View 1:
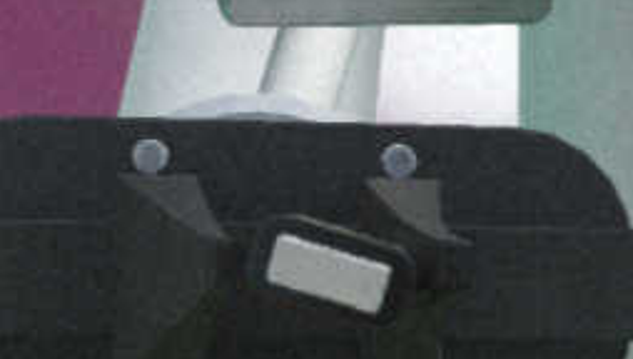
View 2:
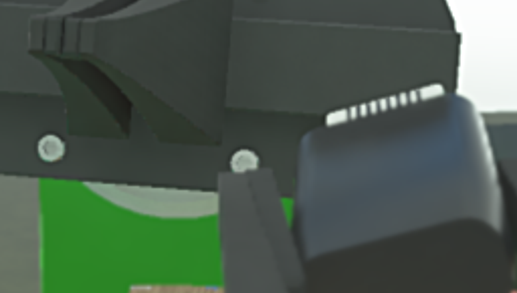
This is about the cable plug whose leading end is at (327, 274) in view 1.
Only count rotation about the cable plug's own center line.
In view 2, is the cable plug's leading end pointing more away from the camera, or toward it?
Away
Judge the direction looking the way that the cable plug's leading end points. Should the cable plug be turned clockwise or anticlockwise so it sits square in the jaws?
Clockwise
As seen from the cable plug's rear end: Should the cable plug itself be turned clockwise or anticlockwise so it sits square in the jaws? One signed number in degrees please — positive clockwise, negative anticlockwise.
16
